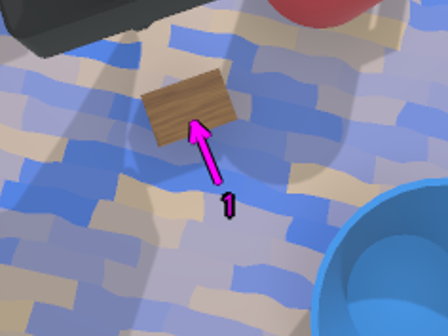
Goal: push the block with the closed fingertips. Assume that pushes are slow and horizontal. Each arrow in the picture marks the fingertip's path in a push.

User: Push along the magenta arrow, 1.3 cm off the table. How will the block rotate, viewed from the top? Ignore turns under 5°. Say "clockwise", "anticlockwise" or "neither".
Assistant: neither
